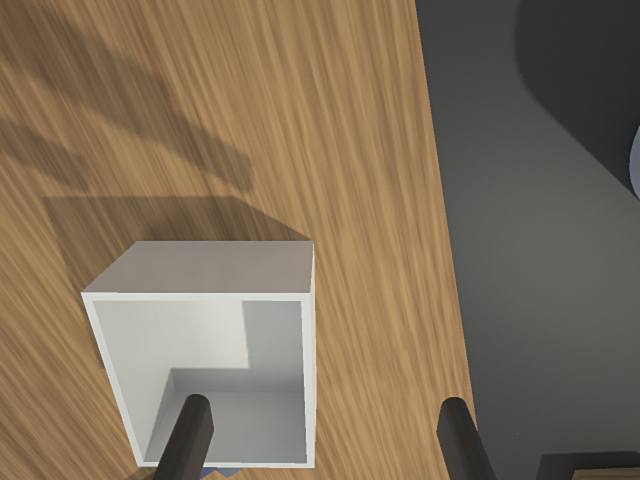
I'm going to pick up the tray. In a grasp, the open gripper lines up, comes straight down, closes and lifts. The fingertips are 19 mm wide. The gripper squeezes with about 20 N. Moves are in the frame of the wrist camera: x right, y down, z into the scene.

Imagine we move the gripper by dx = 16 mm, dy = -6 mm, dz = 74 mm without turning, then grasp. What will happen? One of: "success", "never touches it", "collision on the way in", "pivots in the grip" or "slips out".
success
